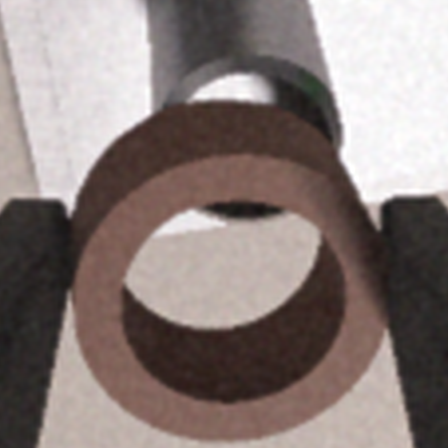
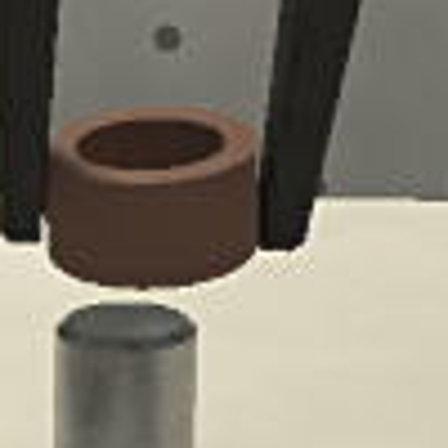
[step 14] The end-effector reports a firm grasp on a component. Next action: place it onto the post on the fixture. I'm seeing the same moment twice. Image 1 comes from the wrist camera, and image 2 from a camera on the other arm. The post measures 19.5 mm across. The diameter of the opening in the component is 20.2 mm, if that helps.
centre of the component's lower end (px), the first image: x=216, y=235
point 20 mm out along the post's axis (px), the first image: x=266, y=255
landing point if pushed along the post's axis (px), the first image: x=212, y=191
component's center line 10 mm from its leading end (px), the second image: x=150, y=179
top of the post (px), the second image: x=126, y=319
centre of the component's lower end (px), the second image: x=152, y=248
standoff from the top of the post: 8.6 mm
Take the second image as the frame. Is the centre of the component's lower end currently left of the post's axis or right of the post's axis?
right
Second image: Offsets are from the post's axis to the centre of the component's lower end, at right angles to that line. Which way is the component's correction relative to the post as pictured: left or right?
Left
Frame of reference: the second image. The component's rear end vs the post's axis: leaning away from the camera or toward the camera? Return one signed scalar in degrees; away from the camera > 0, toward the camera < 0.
-7
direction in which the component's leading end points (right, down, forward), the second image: [0.08, 0.87, 0.49]
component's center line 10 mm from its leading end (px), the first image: x=228, y=280
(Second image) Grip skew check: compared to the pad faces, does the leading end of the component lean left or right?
right
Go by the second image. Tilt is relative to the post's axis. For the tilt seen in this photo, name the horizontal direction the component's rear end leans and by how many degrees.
Left, 2°
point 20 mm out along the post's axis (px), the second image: x=127, y=175
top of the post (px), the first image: x=250, y=148
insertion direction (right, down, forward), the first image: [-0.04, -0.42, 0.91]
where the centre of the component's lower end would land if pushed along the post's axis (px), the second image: x=151, y=308
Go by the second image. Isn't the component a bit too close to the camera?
No
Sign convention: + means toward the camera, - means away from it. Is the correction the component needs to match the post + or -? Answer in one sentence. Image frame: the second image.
The correction is +.
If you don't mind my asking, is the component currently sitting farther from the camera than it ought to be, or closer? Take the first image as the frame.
farther
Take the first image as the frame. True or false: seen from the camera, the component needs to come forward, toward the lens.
True
